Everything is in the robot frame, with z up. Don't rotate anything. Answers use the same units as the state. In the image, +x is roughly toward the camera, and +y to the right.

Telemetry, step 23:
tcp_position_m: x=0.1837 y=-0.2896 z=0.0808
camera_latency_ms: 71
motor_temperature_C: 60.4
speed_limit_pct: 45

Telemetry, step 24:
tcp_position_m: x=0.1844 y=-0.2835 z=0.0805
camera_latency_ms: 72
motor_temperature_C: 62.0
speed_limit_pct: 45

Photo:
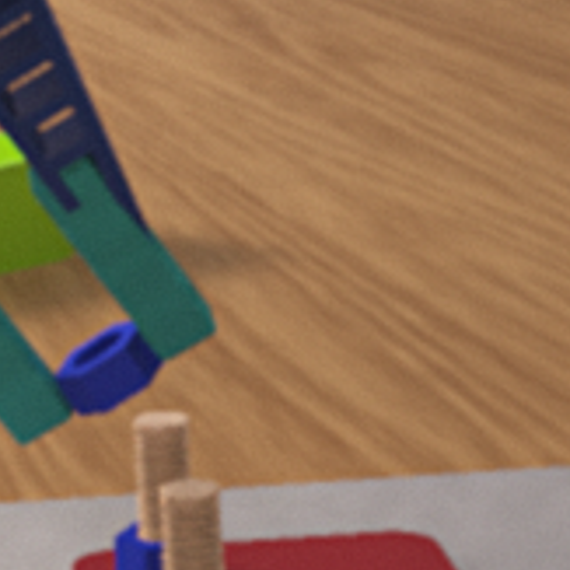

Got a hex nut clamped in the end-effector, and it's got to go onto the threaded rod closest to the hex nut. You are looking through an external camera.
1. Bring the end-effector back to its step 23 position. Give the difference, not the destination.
x=-0.0007 y=-0.0061 z=0.0003

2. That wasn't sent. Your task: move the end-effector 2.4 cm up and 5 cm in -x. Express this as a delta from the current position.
x=-0.0500 y=0.0000 z=0.0240
